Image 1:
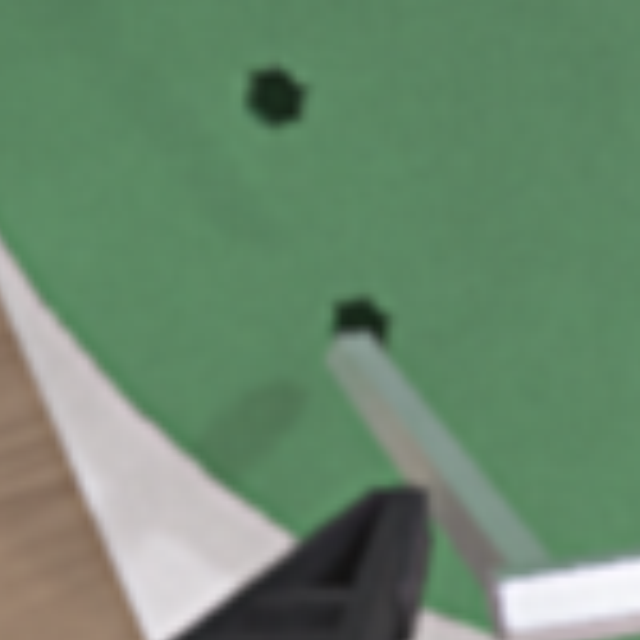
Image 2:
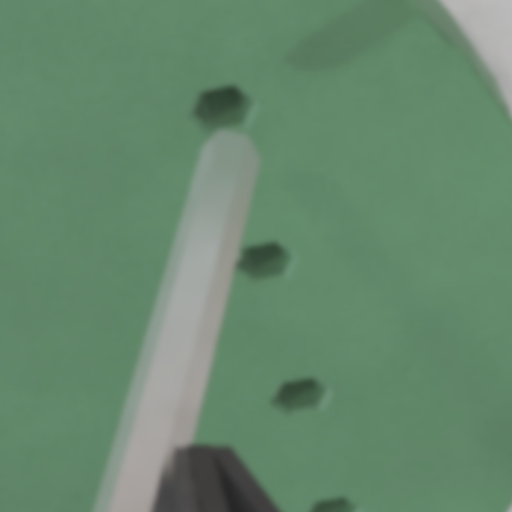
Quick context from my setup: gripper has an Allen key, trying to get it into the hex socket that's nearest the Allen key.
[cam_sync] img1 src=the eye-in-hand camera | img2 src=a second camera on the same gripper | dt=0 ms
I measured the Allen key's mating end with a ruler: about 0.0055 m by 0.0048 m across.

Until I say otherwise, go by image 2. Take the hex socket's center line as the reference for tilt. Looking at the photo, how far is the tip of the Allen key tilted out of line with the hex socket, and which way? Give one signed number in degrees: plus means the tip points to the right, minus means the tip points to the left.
17°

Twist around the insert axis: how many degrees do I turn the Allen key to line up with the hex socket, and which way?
16°, counterclockwise

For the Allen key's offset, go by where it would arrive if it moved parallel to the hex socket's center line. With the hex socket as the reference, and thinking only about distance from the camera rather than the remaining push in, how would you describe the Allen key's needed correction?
Further from the camera

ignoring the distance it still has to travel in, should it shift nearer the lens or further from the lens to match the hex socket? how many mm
further from the lens, 1.9 mm

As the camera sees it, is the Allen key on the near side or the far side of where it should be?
the near side

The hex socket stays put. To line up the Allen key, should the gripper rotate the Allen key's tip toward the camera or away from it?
Rotate the tip 11° toward the camera.
